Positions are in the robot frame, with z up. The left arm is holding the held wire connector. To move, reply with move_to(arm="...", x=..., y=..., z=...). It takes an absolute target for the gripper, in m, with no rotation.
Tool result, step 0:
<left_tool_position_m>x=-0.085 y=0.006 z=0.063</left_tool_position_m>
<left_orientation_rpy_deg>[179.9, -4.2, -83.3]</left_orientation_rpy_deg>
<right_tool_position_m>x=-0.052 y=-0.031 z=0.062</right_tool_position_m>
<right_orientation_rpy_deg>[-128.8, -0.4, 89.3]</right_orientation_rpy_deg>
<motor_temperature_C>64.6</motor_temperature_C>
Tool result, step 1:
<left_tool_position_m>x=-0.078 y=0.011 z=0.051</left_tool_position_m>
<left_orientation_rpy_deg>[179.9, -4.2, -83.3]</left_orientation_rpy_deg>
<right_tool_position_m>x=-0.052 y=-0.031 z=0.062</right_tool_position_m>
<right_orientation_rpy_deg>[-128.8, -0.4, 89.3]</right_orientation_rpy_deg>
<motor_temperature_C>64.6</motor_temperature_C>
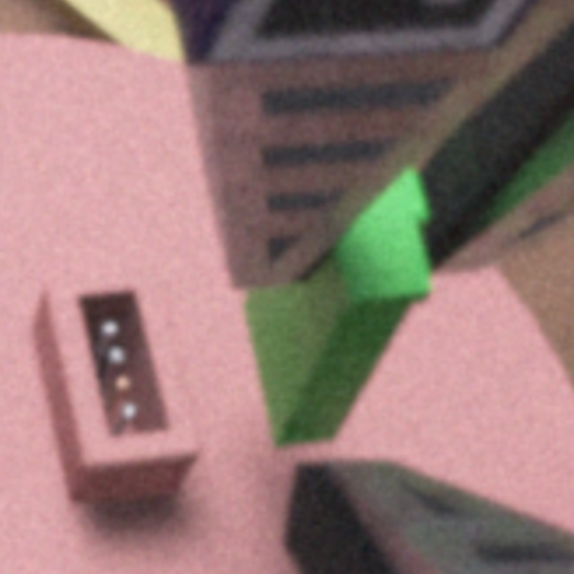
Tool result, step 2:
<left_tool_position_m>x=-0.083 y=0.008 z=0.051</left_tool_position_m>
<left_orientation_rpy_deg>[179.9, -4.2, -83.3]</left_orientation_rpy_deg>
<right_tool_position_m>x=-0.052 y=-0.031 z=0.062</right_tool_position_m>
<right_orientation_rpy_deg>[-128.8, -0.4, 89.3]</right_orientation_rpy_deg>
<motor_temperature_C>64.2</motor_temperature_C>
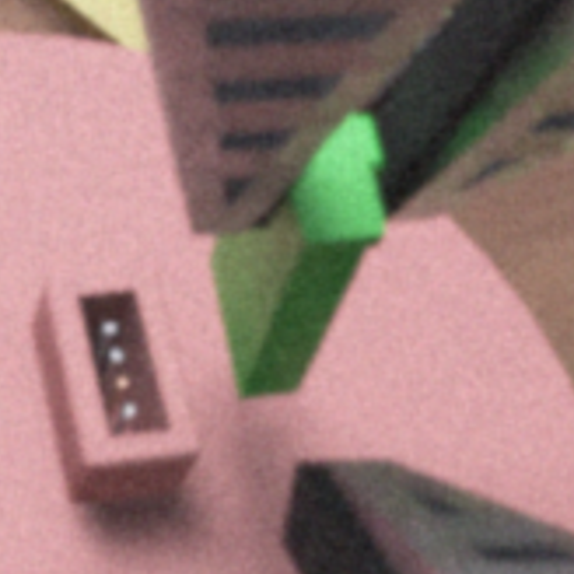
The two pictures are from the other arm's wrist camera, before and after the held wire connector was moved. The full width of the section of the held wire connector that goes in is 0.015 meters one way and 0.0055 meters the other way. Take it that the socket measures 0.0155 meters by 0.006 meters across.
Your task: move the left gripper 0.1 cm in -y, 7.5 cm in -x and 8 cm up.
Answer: move_to(arm="left", x=-0.158, y=0.007, z=0.131)
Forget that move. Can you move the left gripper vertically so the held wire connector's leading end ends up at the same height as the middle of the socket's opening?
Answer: move_to(arm="left", x=-0.083, y=0.008, z=0.048)
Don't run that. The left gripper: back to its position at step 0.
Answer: move_to(arm="left", x=-0.085, y=0.006, z=0.063)
